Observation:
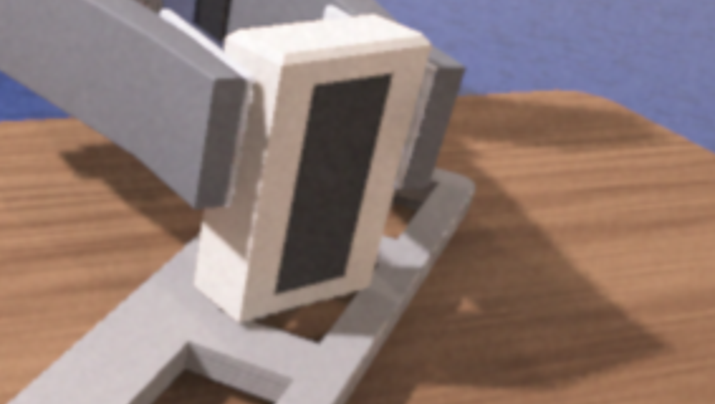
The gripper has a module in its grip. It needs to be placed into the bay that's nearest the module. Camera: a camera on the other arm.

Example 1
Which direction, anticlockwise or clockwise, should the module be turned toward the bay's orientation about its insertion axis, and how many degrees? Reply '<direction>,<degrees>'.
anticlockwise,31
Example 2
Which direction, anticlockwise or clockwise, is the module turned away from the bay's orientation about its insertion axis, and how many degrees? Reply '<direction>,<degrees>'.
clockwise,31
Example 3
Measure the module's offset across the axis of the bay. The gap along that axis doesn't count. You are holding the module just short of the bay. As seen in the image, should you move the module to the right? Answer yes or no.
Yes
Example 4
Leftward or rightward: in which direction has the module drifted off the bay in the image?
Leftward
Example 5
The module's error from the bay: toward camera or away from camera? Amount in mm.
Toward camera, 4.8 mm.
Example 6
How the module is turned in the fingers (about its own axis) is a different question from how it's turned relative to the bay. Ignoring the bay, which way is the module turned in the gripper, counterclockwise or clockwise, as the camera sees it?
It's turned counterclockwise in the gripper.
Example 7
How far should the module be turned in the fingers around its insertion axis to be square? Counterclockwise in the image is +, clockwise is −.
-9°
